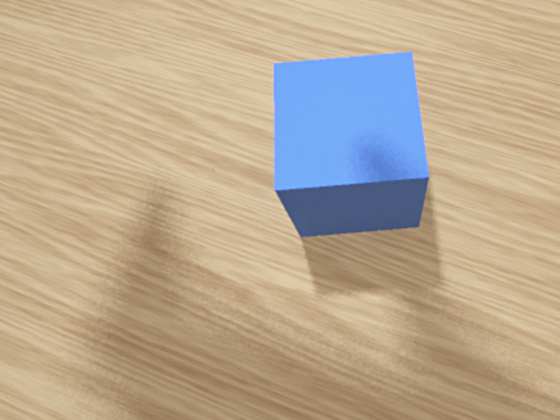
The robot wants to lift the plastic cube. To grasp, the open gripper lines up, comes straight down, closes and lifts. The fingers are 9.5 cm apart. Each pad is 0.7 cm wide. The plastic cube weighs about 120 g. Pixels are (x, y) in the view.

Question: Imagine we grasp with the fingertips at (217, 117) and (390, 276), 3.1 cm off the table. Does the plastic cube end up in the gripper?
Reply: No.
